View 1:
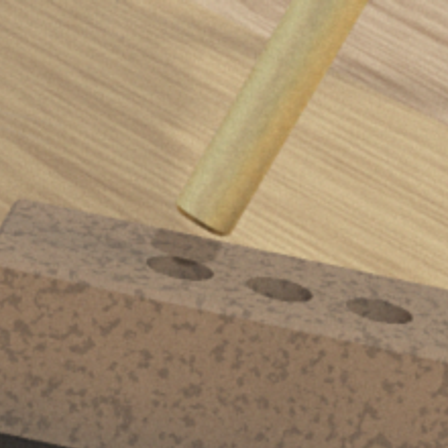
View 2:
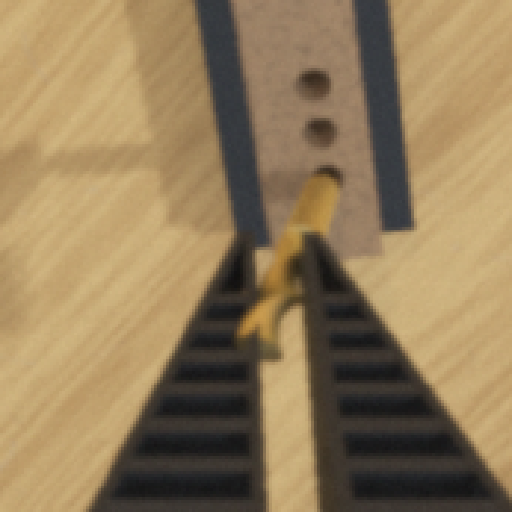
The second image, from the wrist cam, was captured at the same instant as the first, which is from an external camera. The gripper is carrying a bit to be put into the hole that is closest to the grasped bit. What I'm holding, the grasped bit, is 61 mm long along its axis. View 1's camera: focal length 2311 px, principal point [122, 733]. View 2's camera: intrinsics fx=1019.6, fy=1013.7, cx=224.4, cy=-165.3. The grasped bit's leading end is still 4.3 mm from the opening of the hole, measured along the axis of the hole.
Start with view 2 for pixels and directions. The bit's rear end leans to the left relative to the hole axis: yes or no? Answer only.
Yes
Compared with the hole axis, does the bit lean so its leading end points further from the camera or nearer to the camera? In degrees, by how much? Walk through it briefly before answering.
Leading end at [321, 190]
50 mm back along its center line: [274, 310]
If it were straight, that would be at [356, 422]
The difference has a component of 101.0 px nearer to the camera
At about 6.25 px/mm, that's 101.0 / 6.25 = 16.2 mm
Its rear end leans asin(16.2 / 50) = 19° that way, so its leading end points further from the camera
Answer: 19° further
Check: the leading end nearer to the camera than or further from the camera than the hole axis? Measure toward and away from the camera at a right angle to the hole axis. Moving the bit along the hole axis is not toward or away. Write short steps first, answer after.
View 2: leading end at [321, 190], hole at [327, 180]
View 1: leading end at [199, 223], hole at [180, 268]
Let g be the gap along the axis, d the offset away from view 2's camera, and s the offset to the right in view 2
s ≈ -1.2 mm
In view 2 it looks 1.7 mm out along the axis: 0.57 g + 0.82 d = 1.7
In view 1 it looks 4.5 mm out along the axis: 0.95 g + 0.01 d - 0.31 s = 4.5
Solving: g = 4.4 mm, d = -1.0 mm
Answer: Nearer
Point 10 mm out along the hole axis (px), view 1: [200, 167]
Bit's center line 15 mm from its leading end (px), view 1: [281, 83]
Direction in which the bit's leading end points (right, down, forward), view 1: [-0.50, 0.81, 0.31]
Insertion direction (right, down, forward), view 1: [-0.18, 0.85, 0.49]
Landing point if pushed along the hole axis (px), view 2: [319, 176]
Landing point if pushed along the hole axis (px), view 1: [191, 266]
